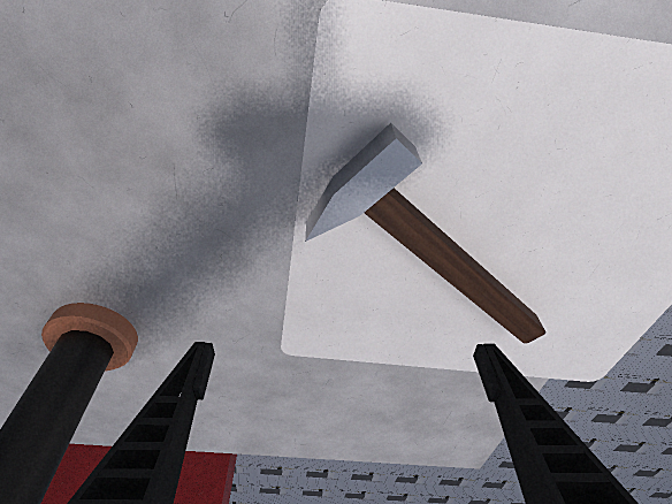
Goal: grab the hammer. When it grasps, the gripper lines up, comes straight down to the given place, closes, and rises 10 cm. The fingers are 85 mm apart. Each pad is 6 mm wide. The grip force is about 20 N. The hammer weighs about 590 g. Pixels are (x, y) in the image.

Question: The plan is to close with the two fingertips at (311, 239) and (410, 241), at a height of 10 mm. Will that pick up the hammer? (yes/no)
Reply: no
